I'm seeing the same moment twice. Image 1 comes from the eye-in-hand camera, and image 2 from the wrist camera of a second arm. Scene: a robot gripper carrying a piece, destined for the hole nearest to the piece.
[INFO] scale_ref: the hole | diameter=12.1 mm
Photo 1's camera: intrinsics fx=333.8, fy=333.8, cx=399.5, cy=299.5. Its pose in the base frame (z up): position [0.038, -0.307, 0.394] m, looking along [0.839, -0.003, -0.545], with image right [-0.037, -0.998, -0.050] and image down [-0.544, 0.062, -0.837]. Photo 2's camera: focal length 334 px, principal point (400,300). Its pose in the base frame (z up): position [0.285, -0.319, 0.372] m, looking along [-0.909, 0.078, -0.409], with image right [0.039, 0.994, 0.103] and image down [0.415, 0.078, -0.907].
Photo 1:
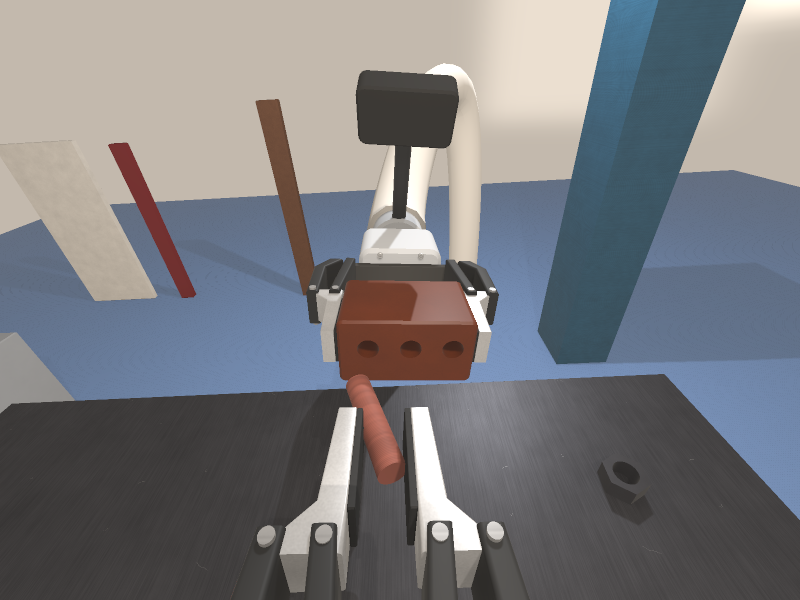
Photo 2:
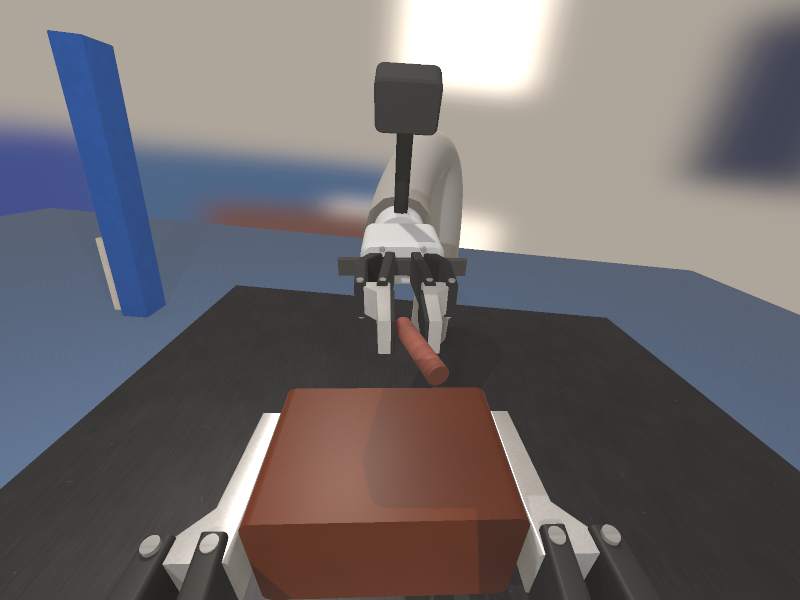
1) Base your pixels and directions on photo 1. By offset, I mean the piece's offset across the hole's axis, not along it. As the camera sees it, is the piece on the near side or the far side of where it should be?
the far side
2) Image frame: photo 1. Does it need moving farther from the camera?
No.
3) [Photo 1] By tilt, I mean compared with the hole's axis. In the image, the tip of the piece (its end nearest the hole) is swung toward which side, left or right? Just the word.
left
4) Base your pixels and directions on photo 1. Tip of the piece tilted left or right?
Left
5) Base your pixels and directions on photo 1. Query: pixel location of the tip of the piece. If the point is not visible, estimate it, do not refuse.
(357,384)
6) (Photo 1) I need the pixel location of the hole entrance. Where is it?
(368,349)
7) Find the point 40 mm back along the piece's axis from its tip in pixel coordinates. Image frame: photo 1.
(384,452)
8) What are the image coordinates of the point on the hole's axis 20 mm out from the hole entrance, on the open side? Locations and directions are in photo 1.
(366,373)
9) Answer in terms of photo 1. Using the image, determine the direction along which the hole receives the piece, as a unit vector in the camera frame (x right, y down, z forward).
[-0.03, -0.49, 0.87]
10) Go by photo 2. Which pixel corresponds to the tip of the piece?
(438,376)
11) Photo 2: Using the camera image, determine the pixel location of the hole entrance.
(438,417)
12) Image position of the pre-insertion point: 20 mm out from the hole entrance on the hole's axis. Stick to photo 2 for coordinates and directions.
(432,384)
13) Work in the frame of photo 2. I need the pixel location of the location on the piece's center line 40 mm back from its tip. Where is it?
(407,333)
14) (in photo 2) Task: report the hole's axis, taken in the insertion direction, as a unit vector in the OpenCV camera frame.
[0.03, 0.48, -0.88]
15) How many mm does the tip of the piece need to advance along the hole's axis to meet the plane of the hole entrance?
26.7 mm
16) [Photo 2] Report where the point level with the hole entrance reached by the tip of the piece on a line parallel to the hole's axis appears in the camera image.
(446,418)
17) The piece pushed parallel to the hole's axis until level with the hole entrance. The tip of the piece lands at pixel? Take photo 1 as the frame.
(361,350)
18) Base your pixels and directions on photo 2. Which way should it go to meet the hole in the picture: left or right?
Left
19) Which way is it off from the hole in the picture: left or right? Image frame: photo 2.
Right
